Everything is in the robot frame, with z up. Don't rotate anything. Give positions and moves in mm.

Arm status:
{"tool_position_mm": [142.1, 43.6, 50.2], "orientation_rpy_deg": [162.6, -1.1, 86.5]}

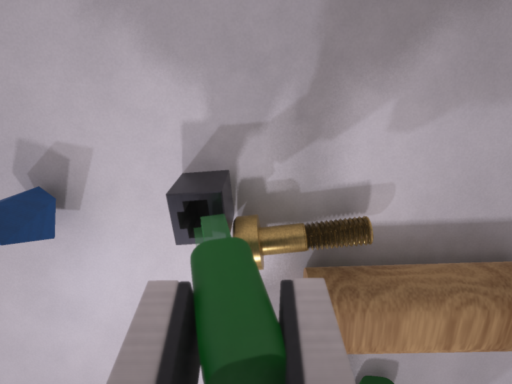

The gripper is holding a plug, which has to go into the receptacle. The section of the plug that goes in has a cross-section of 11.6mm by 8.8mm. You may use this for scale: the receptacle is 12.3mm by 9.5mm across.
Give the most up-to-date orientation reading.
[162.6, -1.1, 86.5]

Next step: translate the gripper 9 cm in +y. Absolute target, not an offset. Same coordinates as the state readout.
[142.1, 133.6, 50.2]
